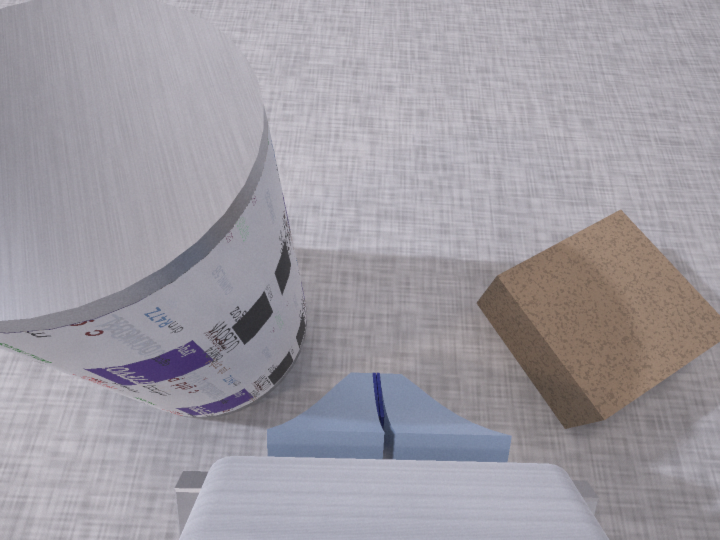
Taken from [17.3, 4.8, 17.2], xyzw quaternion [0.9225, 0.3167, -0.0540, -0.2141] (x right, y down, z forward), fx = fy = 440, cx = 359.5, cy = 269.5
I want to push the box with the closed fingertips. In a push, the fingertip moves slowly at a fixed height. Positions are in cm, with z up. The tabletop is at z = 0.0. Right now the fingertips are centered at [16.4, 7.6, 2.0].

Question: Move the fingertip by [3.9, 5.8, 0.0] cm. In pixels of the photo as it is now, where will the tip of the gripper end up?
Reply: [554, 326]

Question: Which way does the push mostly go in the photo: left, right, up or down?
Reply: right

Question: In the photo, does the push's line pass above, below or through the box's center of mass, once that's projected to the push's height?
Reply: Through it

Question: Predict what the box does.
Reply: It slides along with almost no turn.
